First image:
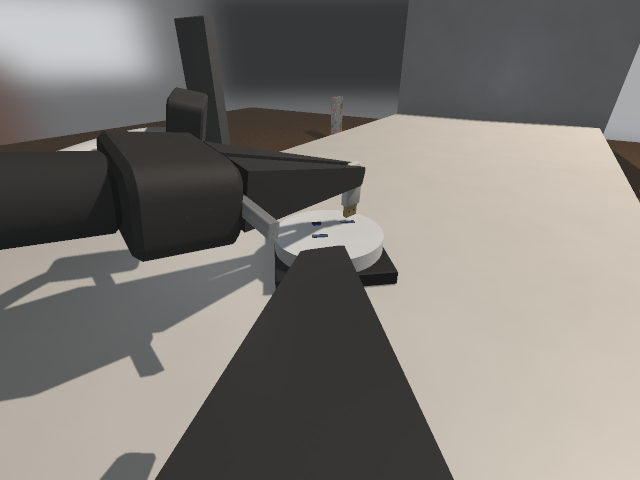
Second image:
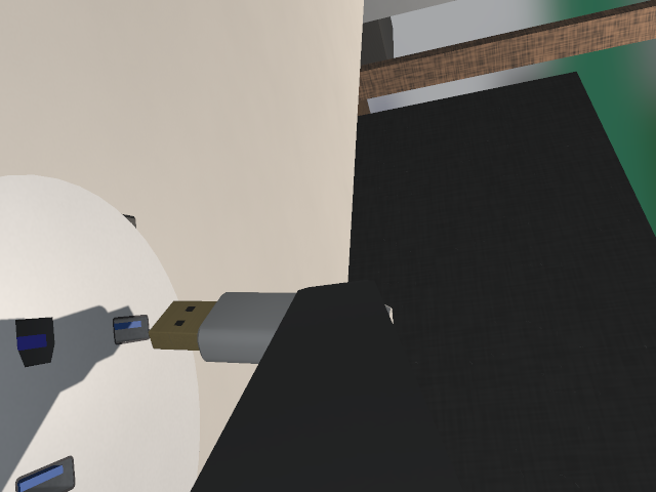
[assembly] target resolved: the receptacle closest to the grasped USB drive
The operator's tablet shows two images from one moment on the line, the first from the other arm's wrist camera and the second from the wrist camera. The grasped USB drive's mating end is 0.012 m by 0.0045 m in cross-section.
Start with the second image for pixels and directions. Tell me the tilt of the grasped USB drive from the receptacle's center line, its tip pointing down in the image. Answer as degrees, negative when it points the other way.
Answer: -8
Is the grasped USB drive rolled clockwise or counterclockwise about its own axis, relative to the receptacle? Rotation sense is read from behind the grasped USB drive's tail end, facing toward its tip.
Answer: Counterclockwise
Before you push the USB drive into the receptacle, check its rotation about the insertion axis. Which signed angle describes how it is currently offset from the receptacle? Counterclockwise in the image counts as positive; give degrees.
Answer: +31°
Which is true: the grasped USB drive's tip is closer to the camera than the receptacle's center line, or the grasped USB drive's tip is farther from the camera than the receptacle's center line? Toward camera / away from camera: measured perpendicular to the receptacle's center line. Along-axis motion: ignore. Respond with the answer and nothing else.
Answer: Farther
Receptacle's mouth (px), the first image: (347, 221)
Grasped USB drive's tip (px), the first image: (349, 215)
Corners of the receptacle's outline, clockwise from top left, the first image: (340, 221), (353, 220), (354, 222), (341, 223)
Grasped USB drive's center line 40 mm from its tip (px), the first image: (353, 173)
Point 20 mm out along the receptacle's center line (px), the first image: (348, 201)
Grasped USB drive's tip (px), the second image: (163, 324)
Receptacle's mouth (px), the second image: (132, 329)
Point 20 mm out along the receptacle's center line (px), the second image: (217, 318)
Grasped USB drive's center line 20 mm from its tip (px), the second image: (250, 326)
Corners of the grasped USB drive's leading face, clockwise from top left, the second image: (173, 300), (177, 316), (152, 349), (147, 331)
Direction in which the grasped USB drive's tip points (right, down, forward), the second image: [-0.97, 0.01, 0.24]
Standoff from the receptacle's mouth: 6.6 mm
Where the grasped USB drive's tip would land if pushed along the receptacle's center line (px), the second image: (136, 327)
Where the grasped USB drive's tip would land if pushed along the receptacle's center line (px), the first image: (349, 221)
